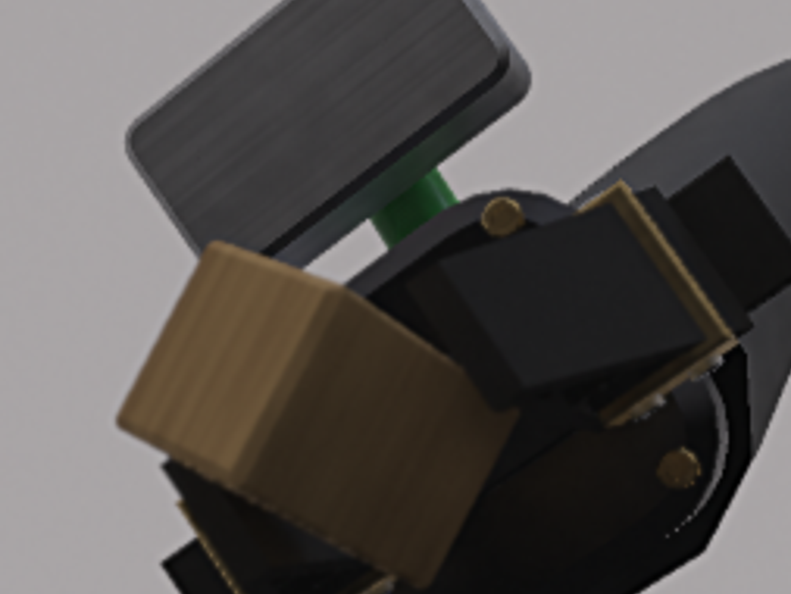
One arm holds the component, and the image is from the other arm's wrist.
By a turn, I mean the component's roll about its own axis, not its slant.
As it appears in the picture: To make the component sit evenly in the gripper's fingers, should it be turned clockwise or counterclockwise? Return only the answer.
Clockwise

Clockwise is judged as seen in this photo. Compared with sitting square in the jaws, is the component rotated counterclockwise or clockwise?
Counterclockwise

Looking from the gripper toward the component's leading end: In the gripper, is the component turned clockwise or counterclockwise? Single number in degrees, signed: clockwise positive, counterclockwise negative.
30
